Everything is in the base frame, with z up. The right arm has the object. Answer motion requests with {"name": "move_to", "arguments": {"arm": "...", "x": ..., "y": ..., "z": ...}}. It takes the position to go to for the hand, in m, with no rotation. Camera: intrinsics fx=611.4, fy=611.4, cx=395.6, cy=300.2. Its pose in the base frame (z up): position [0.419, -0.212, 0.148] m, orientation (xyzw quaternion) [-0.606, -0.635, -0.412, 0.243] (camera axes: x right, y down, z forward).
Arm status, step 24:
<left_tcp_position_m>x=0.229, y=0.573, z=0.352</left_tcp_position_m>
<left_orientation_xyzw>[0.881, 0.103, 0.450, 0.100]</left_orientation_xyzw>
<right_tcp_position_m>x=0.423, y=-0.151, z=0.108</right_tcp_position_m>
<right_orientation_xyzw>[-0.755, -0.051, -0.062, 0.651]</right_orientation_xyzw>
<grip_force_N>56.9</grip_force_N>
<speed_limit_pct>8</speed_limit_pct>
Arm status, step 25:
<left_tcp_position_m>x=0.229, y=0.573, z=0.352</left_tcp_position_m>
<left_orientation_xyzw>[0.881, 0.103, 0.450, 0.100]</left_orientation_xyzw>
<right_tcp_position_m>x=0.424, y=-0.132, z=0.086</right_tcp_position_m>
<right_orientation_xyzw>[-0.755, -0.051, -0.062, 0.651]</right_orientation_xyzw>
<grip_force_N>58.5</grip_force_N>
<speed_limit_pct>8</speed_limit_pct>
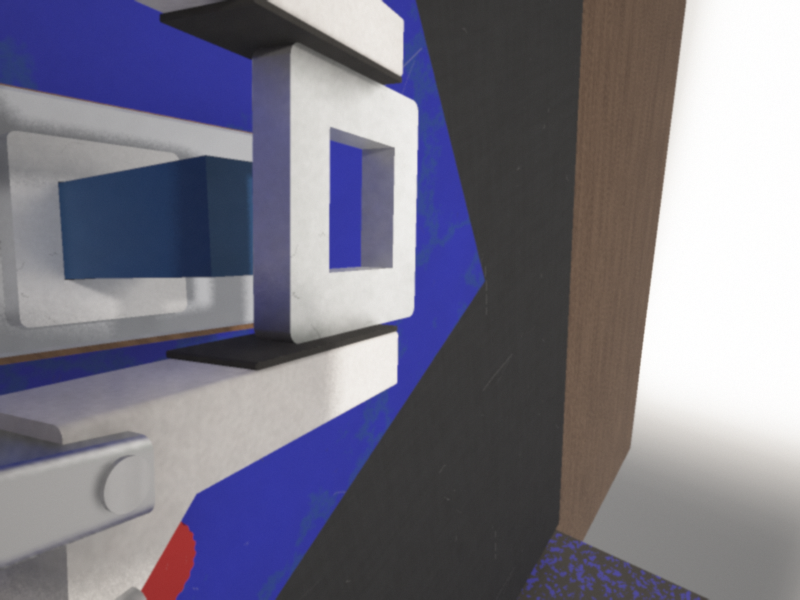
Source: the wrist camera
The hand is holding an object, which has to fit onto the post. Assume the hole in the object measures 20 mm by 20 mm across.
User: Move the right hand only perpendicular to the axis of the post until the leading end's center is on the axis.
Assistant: {"name": "move_to", "arguments": {"arm": "right", "x": 0.425, "y": -0.132, "z": 0.086}}
